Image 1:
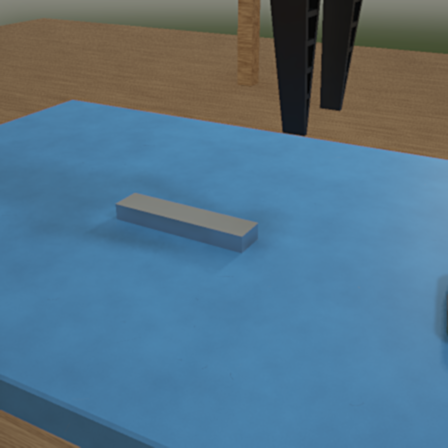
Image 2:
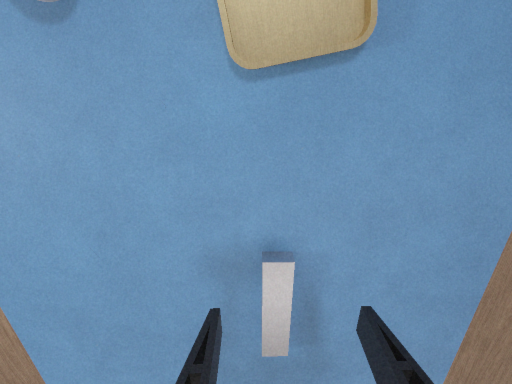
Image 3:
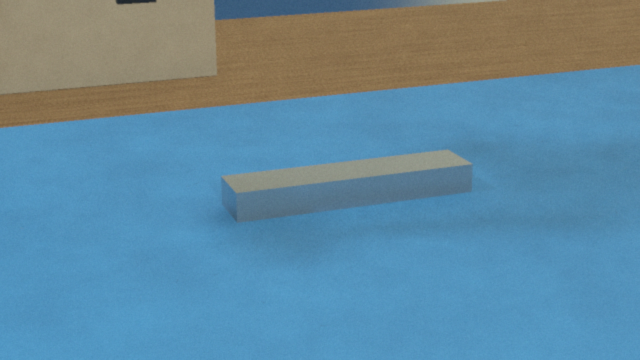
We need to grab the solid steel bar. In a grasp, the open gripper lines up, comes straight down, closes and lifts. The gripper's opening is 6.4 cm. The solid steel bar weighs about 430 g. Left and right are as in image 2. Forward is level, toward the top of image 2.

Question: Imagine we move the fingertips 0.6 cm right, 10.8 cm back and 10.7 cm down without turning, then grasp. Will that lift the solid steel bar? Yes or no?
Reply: Yes

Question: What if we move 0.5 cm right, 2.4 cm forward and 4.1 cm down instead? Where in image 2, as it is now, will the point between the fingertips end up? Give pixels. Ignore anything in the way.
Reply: (291, 228)
